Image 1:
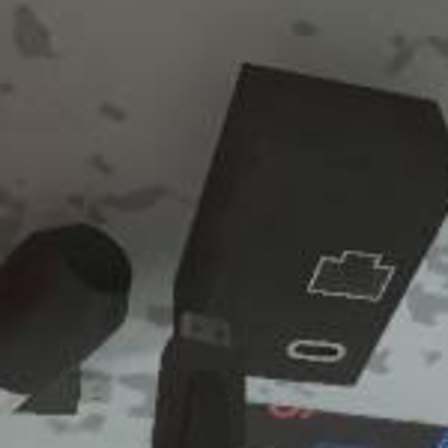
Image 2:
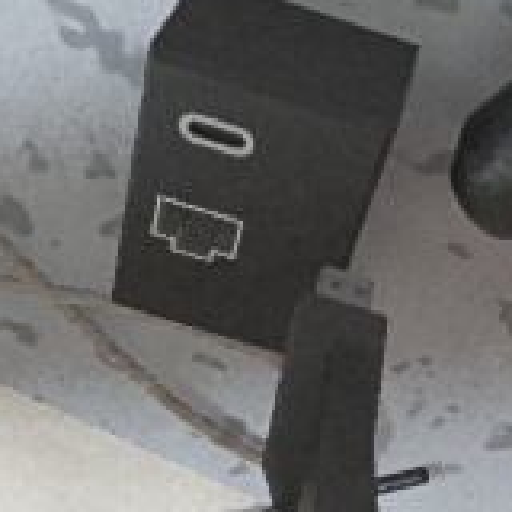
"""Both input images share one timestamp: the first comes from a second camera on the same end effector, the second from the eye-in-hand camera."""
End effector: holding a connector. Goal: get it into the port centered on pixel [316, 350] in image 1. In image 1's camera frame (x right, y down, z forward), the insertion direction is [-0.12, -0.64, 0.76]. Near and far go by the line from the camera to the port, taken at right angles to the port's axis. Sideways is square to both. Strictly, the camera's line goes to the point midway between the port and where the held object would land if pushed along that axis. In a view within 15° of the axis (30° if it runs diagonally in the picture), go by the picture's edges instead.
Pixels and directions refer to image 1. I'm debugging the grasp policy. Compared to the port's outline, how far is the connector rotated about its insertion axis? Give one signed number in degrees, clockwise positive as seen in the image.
6°

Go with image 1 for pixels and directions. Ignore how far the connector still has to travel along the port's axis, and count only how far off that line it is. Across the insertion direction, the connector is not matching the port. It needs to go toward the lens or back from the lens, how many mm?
Back from the lens, 20 mm.

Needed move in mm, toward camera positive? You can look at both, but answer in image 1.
-20 mm
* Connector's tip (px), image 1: x=205, y=321
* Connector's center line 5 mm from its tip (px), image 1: x=204, y=344
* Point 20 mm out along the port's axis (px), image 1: x=332, y=444
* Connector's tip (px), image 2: x=347, y=276
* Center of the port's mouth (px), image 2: x=216, y=134
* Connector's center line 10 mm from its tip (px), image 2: x=338, y=330
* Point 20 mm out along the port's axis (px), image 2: x=168, y=227
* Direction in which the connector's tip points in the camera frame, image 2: [0.04, -0.63, 0.78]
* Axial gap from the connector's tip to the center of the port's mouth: 7 mm
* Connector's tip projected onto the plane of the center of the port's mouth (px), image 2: x=356, y=243
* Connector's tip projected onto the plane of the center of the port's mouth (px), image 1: x=204, y=289
